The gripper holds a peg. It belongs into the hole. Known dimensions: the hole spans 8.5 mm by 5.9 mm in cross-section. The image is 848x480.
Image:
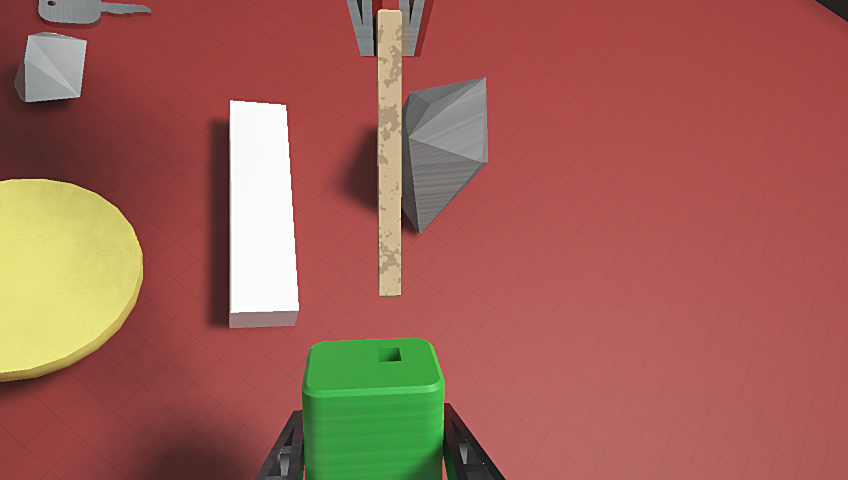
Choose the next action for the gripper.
It's lined up and straight, so guide it straight in.
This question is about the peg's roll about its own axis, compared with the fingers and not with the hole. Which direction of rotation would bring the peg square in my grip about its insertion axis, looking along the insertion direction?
Clockwise
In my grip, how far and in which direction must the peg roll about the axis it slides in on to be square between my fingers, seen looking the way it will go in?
21.8° clockwise
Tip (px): (389, 292)
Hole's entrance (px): (389, 354)
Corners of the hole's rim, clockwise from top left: (377, 348), (399, 347), (401, 360), (378, 361)
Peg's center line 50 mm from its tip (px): (388, 94)
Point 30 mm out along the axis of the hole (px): (389, 245)
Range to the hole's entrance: 16.0 cm
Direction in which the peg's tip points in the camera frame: [-0.01, 0.97, 0.23]
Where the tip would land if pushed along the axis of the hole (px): (389, 354)
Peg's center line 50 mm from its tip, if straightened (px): (389, 94)
